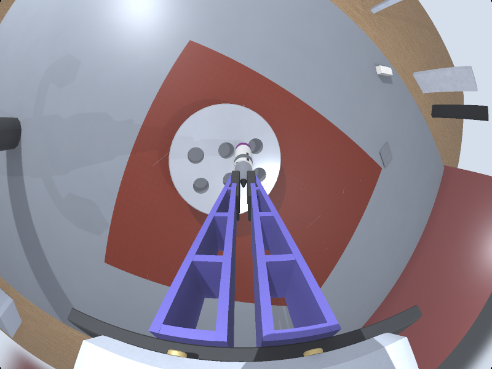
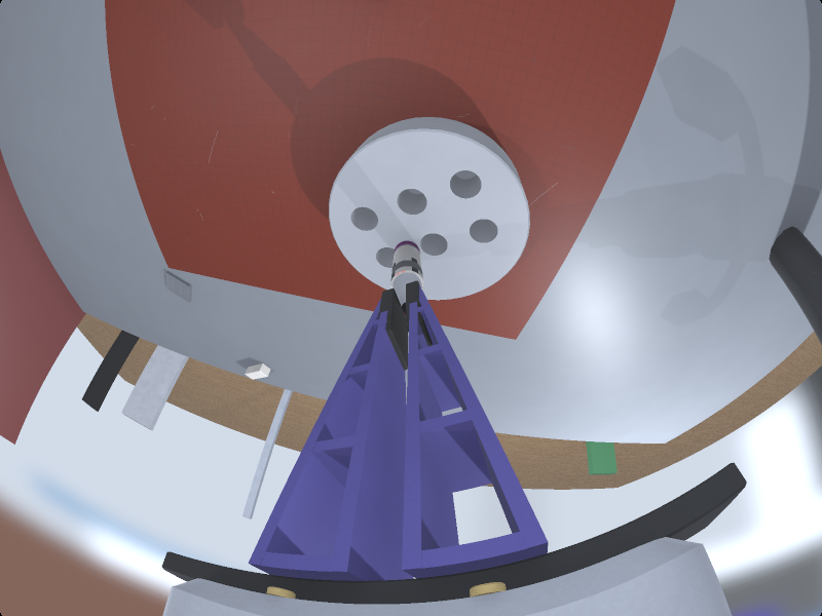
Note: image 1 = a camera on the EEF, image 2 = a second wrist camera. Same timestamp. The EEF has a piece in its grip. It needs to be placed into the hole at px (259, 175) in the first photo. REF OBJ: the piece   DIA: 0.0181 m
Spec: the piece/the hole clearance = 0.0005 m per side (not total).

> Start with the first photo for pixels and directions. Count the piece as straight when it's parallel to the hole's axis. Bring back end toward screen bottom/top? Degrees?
Toward screen top, 20°
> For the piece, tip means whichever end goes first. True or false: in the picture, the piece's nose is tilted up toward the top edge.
True
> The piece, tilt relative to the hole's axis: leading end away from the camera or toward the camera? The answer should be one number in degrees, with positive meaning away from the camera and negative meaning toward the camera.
8
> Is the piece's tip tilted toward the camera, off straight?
No.
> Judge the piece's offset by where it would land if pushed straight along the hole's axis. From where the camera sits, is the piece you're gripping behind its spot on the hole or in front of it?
In front
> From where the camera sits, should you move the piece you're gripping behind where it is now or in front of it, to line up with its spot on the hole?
Behind
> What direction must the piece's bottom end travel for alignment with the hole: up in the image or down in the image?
down
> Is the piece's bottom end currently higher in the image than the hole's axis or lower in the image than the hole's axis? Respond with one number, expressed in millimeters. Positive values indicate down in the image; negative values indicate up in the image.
-22.6
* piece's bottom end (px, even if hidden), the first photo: [243, 149]
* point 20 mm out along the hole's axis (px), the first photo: [264, 178]
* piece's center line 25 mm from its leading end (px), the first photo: [243, 157]
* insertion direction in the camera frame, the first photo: [-0.26, -0.21, 0.94]
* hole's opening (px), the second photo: [364, 219]
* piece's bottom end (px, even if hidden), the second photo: [407, 252]
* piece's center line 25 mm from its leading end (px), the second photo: [407, 265]
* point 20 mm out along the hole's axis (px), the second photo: [356, 235]
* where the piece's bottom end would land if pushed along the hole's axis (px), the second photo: [407, 250]
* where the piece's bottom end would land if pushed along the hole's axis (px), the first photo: [242, 149]
